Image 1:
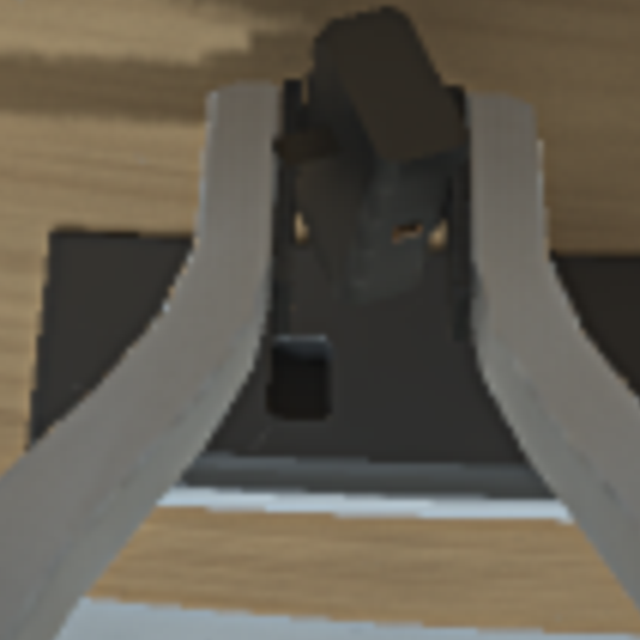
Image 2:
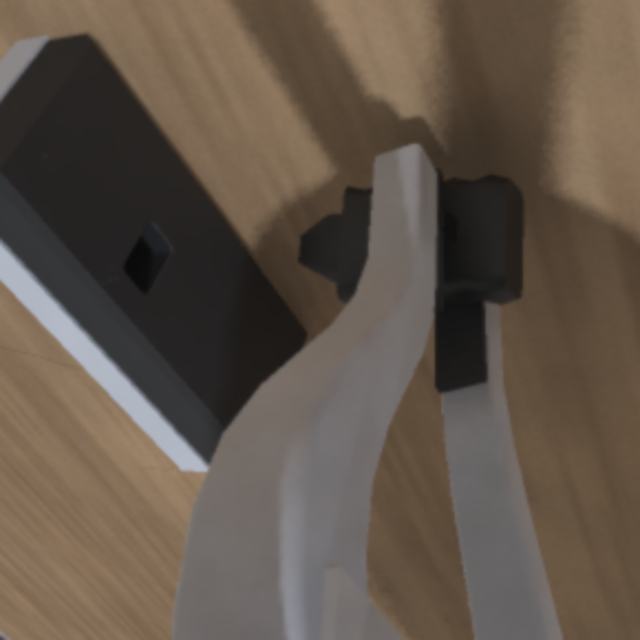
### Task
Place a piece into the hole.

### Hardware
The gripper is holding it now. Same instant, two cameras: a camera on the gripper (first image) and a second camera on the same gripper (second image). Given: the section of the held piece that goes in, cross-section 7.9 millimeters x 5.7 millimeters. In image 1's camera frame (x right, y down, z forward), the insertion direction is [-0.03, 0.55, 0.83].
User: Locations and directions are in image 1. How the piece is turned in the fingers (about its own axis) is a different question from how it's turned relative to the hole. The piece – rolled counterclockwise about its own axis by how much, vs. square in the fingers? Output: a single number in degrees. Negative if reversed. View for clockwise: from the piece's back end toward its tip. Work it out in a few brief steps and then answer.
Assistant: Across its tip, its midline runs from [325, 269] to [353, 260]
Square in the fingers, that would run from [324, 263] to [355, 266]
So it's rolled about 24° counterclockwise
So: 24

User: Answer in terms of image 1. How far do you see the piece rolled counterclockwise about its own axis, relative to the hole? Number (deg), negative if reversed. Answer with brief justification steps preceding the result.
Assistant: Across its tip, its midline runs from [325, 269] to [353, 260]
Matched to the hole, that would run from [324, 263] to [355, 266]
So it's rolled about 24° counterclockwise
So: 24

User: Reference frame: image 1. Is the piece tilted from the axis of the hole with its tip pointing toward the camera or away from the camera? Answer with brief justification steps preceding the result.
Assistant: If it were straight, the piece would be seen about 24° from end-on
It's seen about 31° from end-on
Its back end leans 31 - 24 = 7° away from the camera, so its tip points toward the camera
So: Toward

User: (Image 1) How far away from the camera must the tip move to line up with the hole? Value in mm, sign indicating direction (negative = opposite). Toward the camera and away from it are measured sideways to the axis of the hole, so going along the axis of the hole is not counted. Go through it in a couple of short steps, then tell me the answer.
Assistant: Image 1: tip at [339, 264], hole at [300, 378]
Image 2: tip at [304, 251], hole at [149, 258]
Let g be the gap along the axis, d the offset away from image 1's camera, and s the offset to the right in image 1
s ≈ 2.8 mm
In image 1 it looks 10.1 mm out along the axis: 0.34 g + 0.94 d - 0.02 s = 10.1
In image 2 it looks 19.1 mm out along the axis: 0.74 g + 0.47 d + 0.48 s = 19.1
Solving: g = 22.2 mm, d = 2.8 mm
So: -2.8
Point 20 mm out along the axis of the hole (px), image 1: [304, 300]
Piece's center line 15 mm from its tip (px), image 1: [366, 173]
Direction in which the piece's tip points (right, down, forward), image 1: [-0.14, 0.63, 0.77]
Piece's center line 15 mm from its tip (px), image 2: [414, 244]
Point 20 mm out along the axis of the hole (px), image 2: [270, 252]
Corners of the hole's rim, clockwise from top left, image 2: [151, 220], [173, 249], [147, 296], [123, 267]
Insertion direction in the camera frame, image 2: [-0.87, 0.10, 0.49]
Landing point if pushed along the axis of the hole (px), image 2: [169, 258]
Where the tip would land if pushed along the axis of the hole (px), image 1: [330, 355]
